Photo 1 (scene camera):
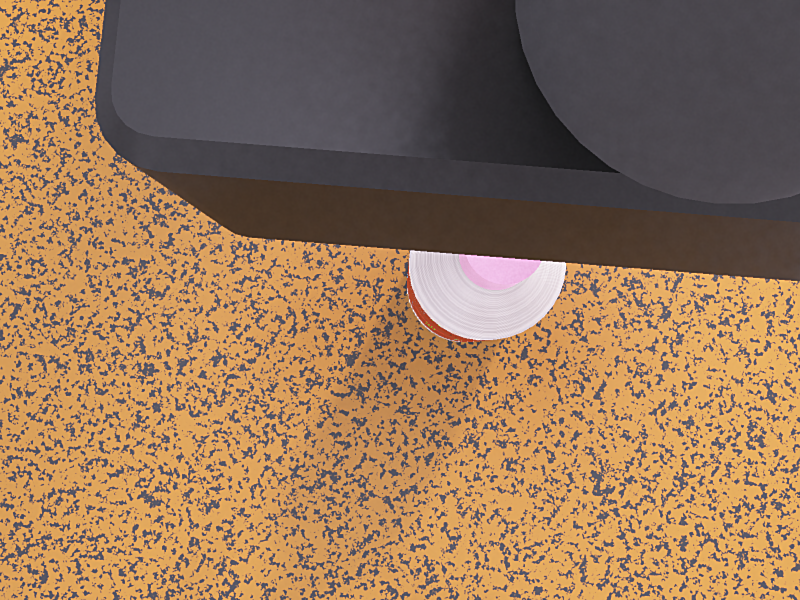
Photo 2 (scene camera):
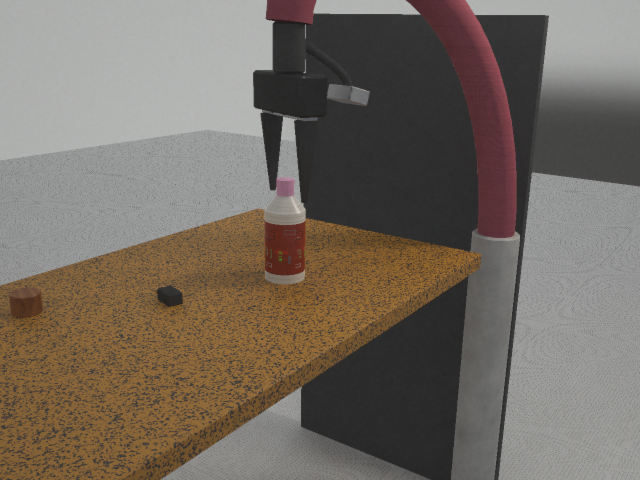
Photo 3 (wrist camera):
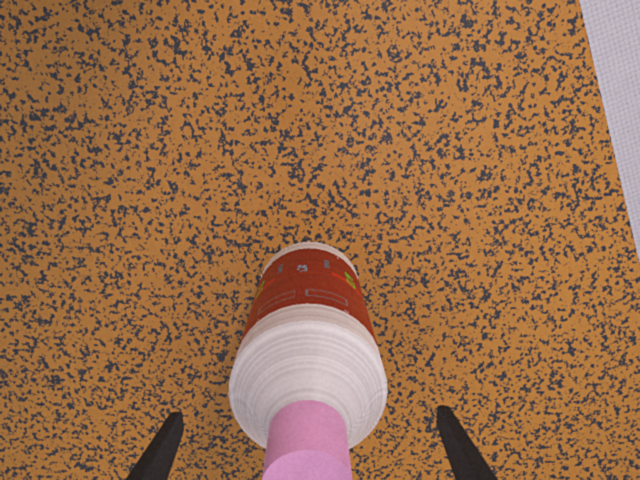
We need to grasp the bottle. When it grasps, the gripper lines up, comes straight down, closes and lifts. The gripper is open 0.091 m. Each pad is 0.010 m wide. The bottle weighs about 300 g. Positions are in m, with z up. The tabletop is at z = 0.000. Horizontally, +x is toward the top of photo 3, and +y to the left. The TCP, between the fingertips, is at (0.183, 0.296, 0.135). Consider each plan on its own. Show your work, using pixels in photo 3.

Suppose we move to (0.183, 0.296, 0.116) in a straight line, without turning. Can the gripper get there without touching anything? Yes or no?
Path of the gripper's tip: (310, 417) to (310, 386)
Height above the table: 0.135 m to 0.116 m
Nothing is in the way.
Answer: Yes

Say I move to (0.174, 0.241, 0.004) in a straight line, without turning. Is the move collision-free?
Path of the gripper's tip: (310, 417) to (396, 298)
Height above the table: 0.135 m to 0.004 m
After 0.031 m, a finger hits the bottle at (228, 394).
Answer: No.
